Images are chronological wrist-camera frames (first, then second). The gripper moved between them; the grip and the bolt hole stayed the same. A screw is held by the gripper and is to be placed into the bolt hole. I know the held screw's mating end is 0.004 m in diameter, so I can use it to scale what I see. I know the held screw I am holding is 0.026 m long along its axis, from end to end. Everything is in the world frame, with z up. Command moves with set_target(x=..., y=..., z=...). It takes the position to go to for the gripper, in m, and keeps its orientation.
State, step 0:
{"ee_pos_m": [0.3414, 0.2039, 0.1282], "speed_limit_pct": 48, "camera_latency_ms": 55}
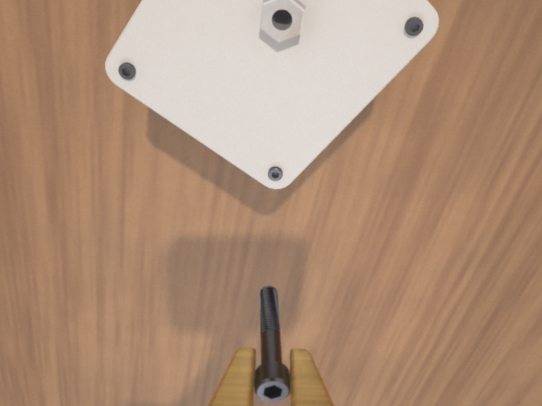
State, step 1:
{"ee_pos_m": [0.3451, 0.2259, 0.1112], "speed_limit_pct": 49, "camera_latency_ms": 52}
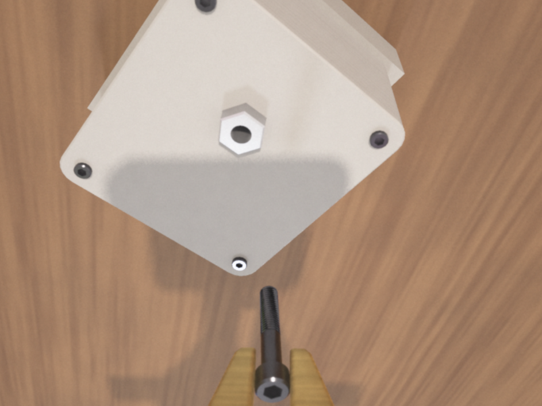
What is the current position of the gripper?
[0.3451, 0.2259, 0.1112]
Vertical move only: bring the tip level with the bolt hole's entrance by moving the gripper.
set_target(x=0.3451, y=0.2259, z=0.0937)
